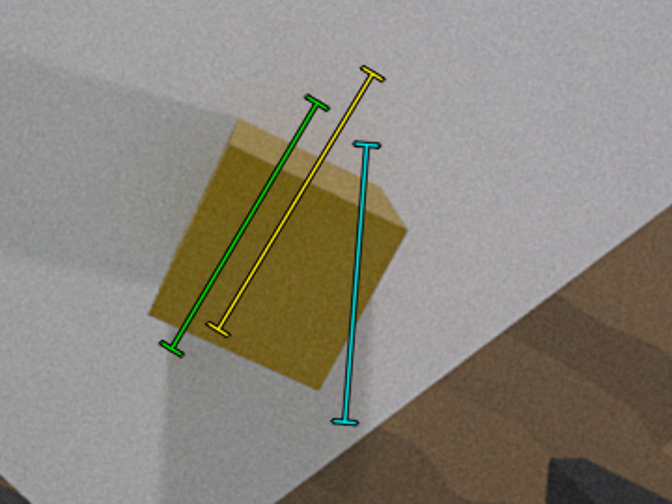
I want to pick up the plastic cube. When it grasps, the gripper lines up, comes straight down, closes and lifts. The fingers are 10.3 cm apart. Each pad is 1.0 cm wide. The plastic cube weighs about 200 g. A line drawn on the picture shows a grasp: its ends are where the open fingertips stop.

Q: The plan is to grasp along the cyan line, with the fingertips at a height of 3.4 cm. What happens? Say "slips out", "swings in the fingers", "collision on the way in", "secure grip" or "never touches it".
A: slips out
